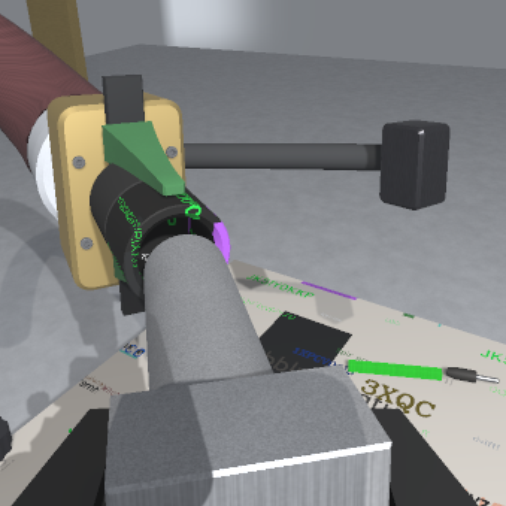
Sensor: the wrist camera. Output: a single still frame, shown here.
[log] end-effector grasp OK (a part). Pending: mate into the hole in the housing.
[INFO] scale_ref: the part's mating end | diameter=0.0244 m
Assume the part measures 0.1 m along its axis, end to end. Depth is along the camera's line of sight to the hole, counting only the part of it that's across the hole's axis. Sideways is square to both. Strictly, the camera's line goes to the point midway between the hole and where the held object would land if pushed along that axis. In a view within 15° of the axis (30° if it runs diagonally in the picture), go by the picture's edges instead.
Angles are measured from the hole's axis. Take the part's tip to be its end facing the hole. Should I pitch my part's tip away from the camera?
No.
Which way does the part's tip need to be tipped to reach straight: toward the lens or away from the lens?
Toward the lens, by 11°.
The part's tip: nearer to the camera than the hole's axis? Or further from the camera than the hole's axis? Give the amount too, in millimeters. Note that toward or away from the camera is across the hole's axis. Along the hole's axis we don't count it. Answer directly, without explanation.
further, 1.7 mm
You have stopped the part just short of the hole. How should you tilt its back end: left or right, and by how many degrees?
Right, 9°
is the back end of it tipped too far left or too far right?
left
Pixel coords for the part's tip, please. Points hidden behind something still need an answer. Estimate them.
(185, 271)
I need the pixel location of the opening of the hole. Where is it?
(179, 257)
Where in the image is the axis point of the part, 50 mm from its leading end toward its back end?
(206, 364)
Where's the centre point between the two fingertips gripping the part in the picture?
(244, 423)
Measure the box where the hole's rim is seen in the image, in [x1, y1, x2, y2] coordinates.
[139, 219, 217, 295]
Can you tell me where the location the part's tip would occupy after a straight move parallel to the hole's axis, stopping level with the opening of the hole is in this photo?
(179, 263)
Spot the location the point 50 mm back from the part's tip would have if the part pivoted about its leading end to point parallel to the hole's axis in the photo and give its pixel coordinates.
(258, 369)
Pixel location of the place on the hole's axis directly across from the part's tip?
(185, 265)
